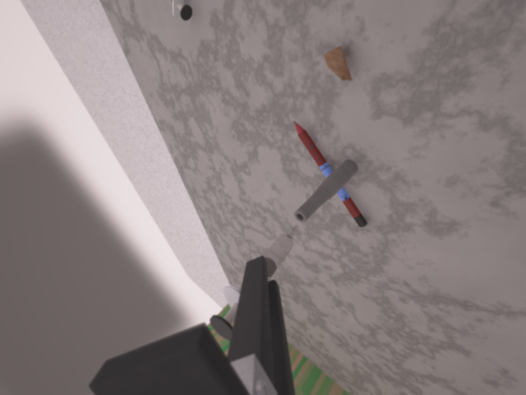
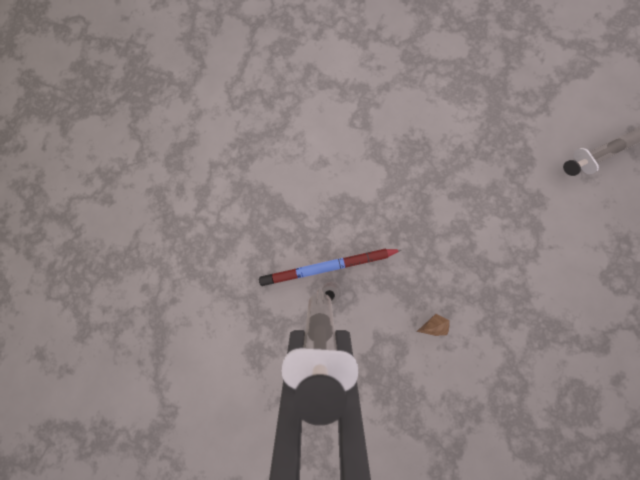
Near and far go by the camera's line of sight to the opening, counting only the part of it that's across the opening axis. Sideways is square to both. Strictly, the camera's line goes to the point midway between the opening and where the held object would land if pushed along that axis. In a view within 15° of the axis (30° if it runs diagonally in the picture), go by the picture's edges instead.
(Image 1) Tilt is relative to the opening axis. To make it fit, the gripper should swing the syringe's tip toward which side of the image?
Right
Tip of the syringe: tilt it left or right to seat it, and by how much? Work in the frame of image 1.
Right by 5°
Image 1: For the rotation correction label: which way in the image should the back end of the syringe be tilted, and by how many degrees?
Left, 5°
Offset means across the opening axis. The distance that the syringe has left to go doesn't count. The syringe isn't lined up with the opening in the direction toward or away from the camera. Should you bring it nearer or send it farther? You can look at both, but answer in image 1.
Nearer
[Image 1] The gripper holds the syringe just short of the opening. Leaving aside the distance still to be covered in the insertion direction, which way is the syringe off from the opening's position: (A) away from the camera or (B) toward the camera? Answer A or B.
A
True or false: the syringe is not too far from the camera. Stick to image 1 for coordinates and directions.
False
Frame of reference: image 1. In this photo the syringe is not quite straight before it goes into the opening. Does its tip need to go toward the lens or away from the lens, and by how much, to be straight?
Toward the lens, 16°
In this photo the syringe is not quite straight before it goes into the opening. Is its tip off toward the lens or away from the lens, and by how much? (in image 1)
Away from the lens, 16°
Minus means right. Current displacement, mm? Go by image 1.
-3.8 mm
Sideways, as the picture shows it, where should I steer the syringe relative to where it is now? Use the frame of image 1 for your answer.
Further left
